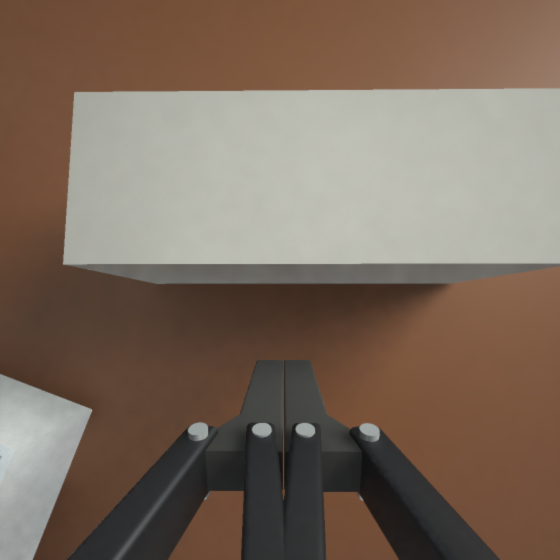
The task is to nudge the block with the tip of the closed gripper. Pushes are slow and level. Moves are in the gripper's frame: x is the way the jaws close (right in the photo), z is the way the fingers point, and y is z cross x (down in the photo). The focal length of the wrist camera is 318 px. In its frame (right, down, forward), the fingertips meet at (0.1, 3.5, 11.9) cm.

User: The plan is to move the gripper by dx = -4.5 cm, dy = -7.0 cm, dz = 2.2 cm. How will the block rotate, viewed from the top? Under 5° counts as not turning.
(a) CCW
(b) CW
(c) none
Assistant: b
